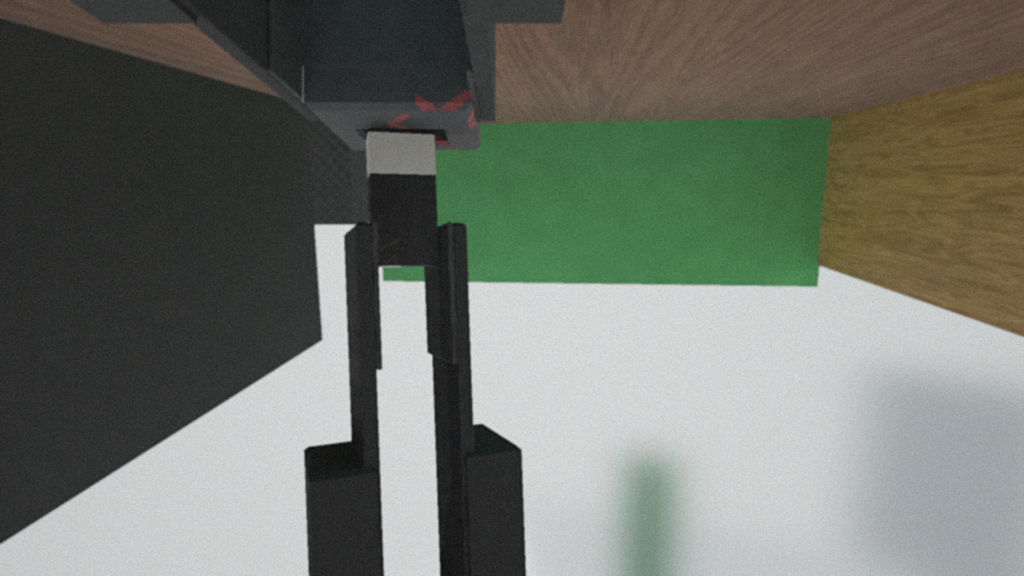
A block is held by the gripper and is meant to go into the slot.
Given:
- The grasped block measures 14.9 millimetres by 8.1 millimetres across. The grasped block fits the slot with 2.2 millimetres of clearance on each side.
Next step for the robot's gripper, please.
Tilt the block's rear end 2° to the left, pivoting on its tip. Turn it 18° anticlockwise, as seen from its rear end. Move the block 5.3 mm away from the viewer. Then push it straight in.

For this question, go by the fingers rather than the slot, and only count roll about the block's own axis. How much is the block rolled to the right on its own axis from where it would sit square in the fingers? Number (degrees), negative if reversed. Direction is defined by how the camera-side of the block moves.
-5

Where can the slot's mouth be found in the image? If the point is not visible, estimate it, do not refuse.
[405, 137]

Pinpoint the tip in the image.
[399, 134]

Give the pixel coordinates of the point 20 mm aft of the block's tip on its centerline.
[402, 219]

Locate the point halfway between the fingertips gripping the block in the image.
[402, 227]

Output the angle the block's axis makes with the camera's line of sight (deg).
75

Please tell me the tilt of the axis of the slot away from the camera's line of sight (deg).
74

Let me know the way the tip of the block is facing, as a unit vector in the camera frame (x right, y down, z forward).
[-0.04, -1.00, -0.01]

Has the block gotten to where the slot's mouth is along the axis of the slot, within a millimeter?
yes

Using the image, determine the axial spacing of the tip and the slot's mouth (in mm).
0.7

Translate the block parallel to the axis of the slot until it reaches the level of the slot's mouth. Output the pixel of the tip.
[399, 131]

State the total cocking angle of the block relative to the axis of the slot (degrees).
2
